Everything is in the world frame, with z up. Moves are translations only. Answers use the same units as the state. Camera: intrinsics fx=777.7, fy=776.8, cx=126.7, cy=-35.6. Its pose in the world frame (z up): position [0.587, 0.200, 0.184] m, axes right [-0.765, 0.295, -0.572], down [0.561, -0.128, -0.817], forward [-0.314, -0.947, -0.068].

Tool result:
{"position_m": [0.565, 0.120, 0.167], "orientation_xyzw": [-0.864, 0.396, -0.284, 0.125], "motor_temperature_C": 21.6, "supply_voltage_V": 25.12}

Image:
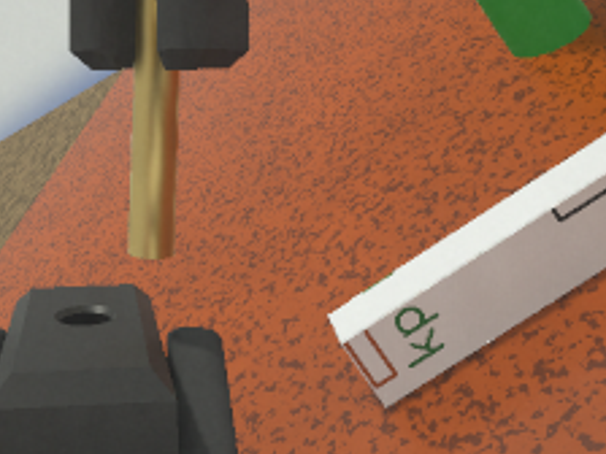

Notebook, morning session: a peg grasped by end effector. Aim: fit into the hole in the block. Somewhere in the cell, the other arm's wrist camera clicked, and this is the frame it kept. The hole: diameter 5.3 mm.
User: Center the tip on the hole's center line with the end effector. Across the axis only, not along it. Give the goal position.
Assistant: [0.571, 0.119, 0.171]

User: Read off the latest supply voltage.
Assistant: 25.12 V
